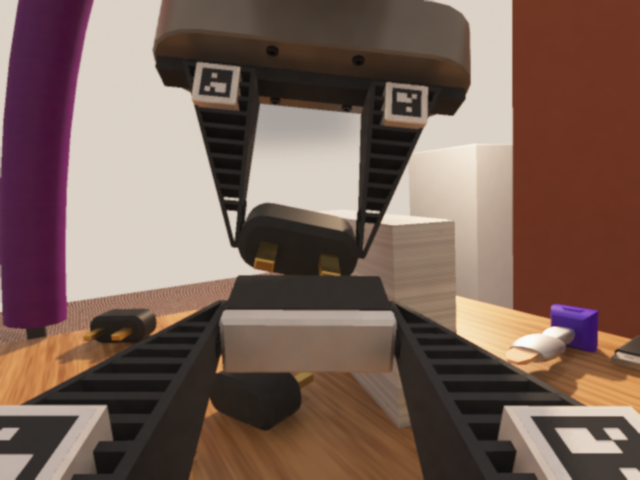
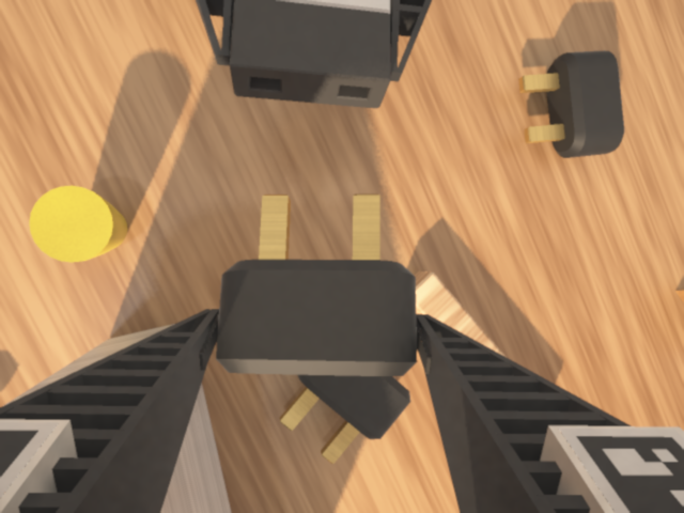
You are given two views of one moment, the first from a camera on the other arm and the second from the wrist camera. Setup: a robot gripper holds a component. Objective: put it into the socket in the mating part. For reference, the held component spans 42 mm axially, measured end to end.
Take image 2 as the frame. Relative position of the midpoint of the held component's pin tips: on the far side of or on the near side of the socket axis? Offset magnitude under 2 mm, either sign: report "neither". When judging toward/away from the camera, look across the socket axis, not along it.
far side

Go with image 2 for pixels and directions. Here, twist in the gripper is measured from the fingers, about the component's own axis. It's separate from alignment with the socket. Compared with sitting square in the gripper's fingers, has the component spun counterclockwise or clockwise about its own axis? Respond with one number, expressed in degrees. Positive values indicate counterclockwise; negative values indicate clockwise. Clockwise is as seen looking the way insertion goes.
6.6

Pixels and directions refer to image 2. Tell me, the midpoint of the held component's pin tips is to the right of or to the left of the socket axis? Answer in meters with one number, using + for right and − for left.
0.0036

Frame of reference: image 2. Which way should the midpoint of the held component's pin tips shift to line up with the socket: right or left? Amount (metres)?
0.0036 m left

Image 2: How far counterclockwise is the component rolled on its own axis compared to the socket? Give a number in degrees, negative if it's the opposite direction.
11.3

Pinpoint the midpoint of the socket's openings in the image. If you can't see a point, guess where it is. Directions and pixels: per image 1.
x=308, y=297

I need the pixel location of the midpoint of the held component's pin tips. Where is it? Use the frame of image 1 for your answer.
x=297, y=272

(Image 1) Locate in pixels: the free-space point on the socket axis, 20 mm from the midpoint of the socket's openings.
x=309, y=268

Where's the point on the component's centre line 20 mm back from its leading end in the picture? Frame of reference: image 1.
x=298, y=250

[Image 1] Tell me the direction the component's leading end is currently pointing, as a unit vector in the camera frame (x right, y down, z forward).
[0.02, 0.33, -0.94]

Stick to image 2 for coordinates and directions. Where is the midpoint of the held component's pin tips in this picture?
x=321, y=196

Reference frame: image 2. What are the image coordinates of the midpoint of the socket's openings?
x=309, y=89

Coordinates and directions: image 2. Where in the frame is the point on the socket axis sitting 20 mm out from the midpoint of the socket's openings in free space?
x=307, y=164

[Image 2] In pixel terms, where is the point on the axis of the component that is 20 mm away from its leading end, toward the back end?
x=319, y=277

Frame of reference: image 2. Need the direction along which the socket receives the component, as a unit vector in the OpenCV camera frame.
[0.02, -0.98, 0.21]

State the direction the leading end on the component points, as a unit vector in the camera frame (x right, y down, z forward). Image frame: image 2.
[0.02, -0.98, 0.21]

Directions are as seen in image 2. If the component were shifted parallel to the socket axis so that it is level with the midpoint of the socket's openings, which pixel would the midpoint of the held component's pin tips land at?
x=324, y=99

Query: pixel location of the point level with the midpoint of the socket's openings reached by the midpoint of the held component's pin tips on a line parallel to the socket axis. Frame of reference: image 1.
x=294, y=311

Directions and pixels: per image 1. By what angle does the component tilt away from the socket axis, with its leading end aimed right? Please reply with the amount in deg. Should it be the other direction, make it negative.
0.0

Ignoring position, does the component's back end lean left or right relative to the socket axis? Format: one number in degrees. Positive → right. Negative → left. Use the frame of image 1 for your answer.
0.0
